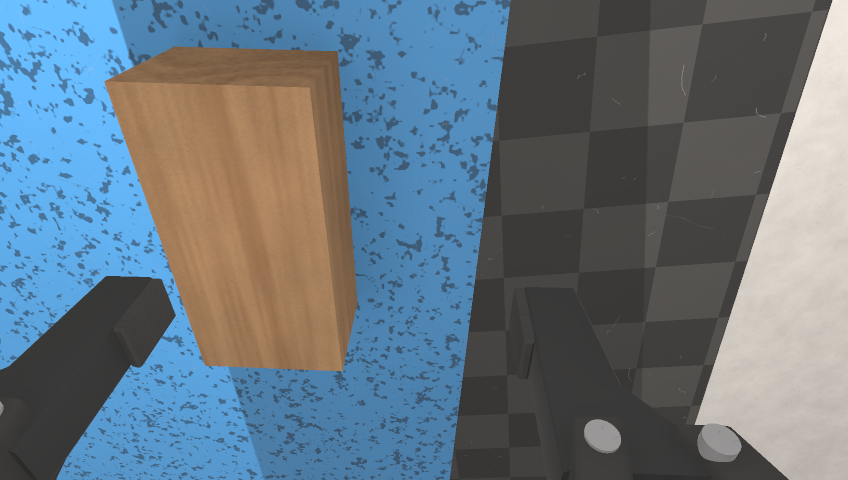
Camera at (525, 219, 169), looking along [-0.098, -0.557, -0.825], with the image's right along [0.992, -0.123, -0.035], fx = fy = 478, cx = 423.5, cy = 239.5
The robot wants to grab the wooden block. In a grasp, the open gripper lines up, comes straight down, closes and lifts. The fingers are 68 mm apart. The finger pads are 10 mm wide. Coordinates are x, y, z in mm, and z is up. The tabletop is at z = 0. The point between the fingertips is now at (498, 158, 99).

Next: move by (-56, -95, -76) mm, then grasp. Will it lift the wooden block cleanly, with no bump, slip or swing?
No.

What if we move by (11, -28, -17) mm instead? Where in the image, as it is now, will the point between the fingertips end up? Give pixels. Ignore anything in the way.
(418, 337)
